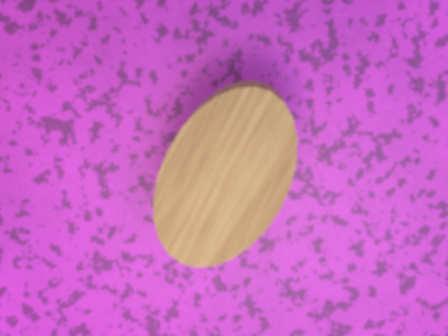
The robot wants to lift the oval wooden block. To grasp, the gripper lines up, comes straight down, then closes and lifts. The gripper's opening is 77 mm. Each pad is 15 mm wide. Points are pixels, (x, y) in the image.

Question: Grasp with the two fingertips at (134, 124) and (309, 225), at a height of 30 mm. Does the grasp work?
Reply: Yes
